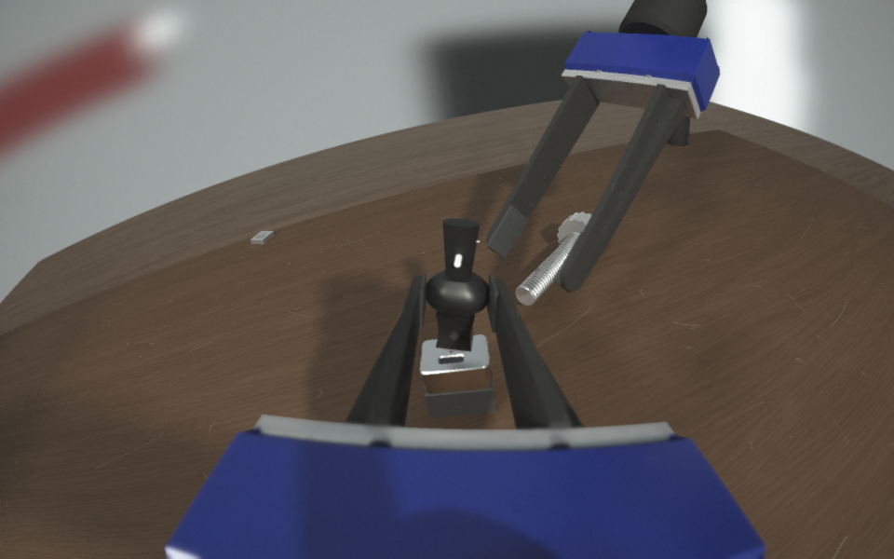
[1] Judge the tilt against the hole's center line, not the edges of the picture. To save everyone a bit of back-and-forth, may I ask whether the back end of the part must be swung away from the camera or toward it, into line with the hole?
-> Away
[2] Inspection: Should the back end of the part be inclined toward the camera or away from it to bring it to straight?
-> The back end should be inclined 4° away from the camera.
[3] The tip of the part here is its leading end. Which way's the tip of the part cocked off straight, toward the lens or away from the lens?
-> Away
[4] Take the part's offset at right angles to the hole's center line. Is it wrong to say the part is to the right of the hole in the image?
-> No
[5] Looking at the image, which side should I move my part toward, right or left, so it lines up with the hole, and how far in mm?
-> Left, 2.6 mm
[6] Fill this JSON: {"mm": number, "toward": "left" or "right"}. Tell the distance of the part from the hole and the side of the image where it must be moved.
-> {"mm": 2.6, "toward": "left"}
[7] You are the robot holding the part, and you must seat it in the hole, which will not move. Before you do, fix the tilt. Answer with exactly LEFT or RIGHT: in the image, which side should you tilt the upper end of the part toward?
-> LEFT
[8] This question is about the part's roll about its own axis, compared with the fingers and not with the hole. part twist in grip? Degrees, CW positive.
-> +7°
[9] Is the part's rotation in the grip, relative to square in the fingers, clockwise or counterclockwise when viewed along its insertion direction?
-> Clockwise
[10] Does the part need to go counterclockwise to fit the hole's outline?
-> Yes
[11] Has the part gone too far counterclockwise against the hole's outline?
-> No
